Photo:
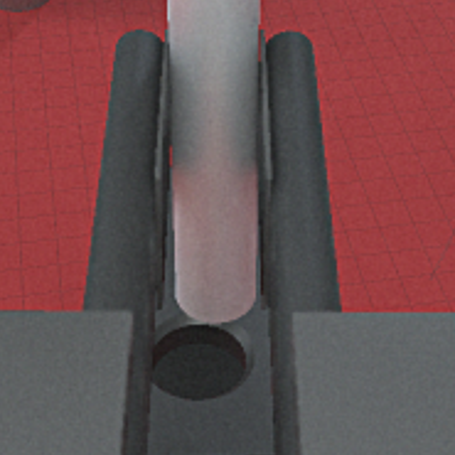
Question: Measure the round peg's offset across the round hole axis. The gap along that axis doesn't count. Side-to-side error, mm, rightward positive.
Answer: 2.9 mm

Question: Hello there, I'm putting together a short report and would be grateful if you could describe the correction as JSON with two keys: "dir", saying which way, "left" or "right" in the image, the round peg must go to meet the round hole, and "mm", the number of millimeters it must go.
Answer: {"dir": "left", "mm": 2.9}
